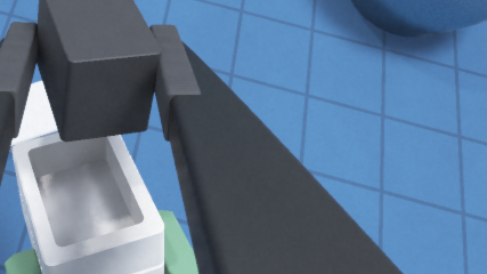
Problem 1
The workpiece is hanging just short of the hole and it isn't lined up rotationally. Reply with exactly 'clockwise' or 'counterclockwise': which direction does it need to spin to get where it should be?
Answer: counterclockwise
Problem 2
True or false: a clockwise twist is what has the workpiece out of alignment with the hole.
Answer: True
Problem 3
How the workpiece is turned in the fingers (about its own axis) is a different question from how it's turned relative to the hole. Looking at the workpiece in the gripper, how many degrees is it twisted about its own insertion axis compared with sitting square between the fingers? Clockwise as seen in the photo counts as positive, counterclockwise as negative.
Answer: -16°
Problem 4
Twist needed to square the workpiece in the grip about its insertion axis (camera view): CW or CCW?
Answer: CW
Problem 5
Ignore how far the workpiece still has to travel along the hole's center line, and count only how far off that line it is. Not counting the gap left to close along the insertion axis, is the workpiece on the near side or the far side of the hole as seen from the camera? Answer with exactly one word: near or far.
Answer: far
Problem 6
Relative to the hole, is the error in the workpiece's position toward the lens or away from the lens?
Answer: Away from the lens
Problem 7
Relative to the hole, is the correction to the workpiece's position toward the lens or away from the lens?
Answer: Toward the lens
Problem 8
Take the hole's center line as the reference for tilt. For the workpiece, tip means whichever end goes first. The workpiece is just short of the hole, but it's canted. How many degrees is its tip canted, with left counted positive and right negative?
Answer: +9°
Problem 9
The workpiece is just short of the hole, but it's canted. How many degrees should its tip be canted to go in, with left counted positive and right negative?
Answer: -9°
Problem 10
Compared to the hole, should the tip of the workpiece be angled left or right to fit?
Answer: Right.
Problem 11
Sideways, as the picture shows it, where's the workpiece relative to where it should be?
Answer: Too far right
